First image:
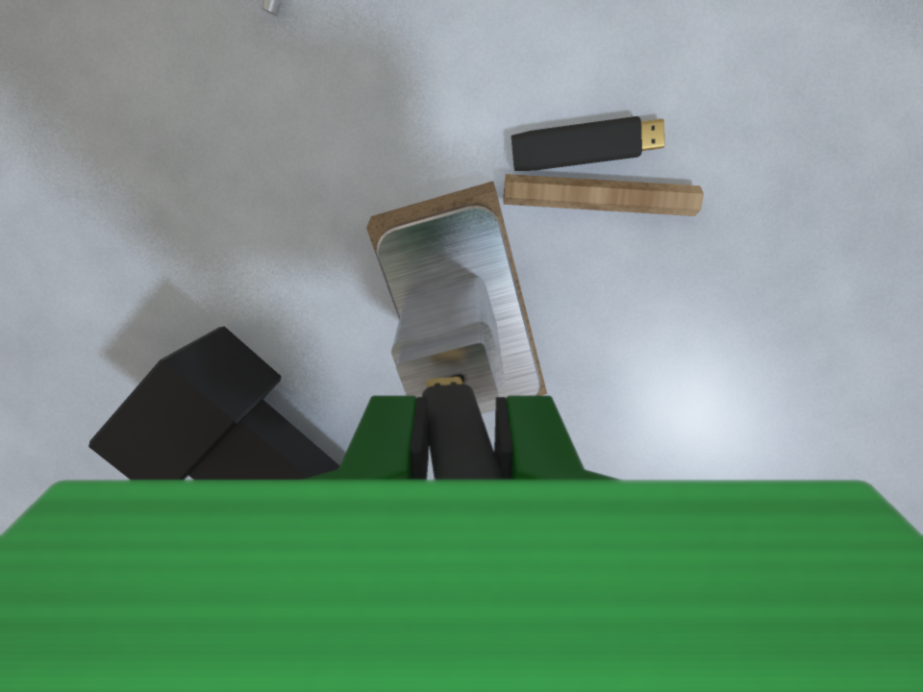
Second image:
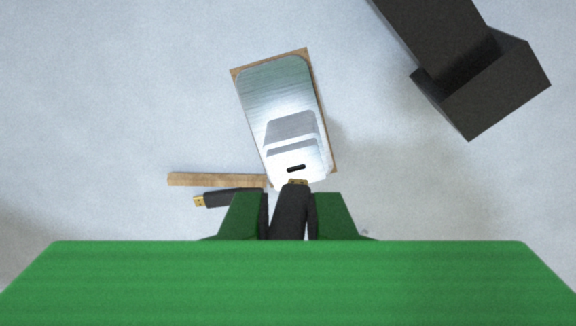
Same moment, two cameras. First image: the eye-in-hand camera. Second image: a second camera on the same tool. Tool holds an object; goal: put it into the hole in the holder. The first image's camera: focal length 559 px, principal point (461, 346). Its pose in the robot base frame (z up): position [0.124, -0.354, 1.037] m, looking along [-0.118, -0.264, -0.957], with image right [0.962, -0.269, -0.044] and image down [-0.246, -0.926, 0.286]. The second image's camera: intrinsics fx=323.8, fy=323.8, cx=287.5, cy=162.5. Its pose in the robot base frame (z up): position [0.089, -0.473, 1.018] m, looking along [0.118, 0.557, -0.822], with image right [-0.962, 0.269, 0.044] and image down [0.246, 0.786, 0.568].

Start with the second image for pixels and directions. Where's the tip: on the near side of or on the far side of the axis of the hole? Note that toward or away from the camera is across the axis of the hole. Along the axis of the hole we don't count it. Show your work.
The second image: tip at (298, 180), hole at (296, 168)
The first image: tip at (443, 382), hole at (447, 381)
Let g be the gap along the axis, d the offset away from the second image's camera, and s the offset to the right in the second image
s ≈ 0.6 mm
In the second image it looks 5.0 mm out along the axis: 0.45 g + 0.89 d = 5.0
In the first image it looks 0.1 mm out along the axis: 0.49 g - 0.87 d + 0.1 s = 0.1
Solving: g = 5.3 mm, d = 2.9 mm
Answer: Far side

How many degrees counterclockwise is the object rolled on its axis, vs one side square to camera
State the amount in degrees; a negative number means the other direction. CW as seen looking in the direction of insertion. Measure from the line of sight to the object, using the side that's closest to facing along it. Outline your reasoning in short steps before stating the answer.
Across its tip, its midline runs from (288, 180) to (308, 181)
Square to the camera, that would run from (288, 178) to (308, 183)
So it's rolled about 10° counterclockwise
Answer: 10

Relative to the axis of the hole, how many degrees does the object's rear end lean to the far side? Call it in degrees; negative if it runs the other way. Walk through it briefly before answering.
Tip at (298, 180)
30 mm back along its center line: (287, 229)
If it were straight, that would be at (300, 226)
The difference has a component of 2.2 px to the far side
At about 2.59 px/mm, that's 2.2 / 2.59 = 0.8 mm
Its rear end leans asin(0.8 / 30) = 2° that way, so its tip points to the near side
Answer: 2

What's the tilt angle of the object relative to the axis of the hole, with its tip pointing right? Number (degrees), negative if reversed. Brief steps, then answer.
Tip at (298, 180)
30 mm back along its center line: (287, 229)
If it were straight, that would be at (300, 226)
The difference has a component of 13.7 px left
At about 3.17 px/mm, that's 13.7 / 3.17 = 4.3 mm
Its rear end leans asin(4.3 / 30) = 8° that way, so its tip points right
Answer: 8

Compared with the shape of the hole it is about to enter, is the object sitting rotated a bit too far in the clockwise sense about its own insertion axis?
Yes
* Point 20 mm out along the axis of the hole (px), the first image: (445, 428)
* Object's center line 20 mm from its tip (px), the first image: (455, 427)
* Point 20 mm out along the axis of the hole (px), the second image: (297, 193)
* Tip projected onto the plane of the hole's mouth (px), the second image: (297, 174)
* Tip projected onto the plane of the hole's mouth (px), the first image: (444, 371)

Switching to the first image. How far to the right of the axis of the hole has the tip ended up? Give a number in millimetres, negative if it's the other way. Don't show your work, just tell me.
-0.9
